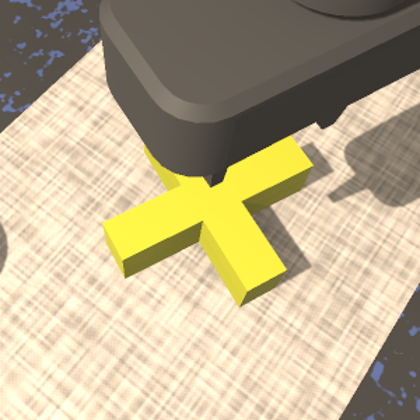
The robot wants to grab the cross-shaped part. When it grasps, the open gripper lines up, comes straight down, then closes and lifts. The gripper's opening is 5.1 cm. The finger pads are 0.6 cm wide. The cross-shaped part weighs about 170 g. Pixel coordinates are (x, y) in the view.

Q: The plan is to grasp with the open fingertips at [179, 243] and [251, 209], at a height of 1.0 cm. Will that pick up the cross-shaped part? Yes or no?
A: No
